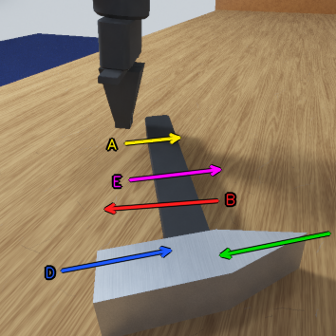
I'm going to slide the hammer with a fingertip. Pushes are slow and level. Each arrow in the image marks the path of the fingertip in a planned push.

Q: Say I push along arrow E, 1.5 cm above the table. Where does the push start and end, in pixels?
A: From (130, 180) to (219, 169)

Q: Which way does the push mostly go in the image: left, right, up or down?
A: right

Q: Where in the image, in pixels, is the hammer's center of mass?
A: (186, 260)

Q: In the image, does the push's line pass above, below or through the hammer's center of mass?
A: Above it

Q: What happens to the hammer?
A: It slides, and turns clockwise by about 35° (seen from above).
